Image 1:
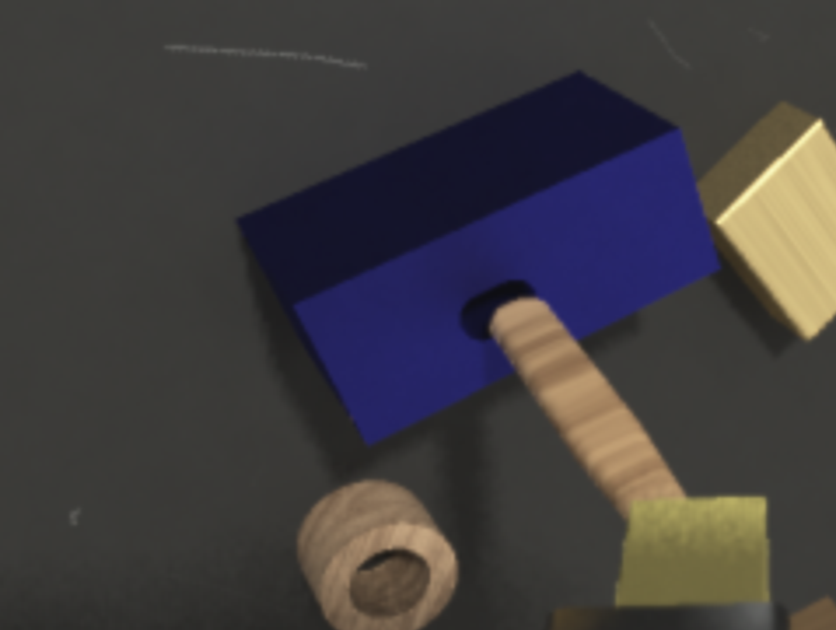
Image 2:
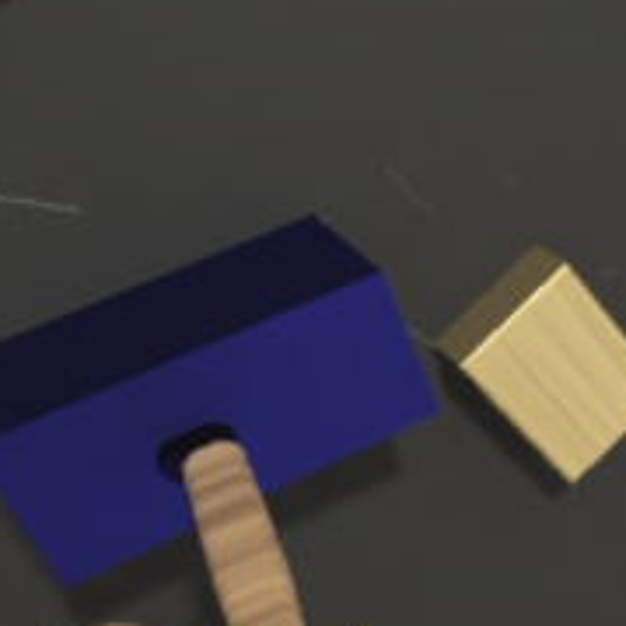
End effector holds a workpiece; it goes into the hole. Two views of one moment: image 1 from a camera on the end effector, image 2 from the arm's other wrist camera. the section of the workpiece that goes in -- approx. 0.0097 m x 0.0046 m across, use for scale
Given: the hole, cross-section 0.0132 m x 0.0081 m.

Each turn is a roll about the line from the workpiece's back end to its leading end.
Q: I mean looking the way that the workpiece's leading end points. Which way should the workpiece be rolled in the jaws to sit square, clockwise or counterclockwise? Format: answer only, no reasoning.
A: clockwise
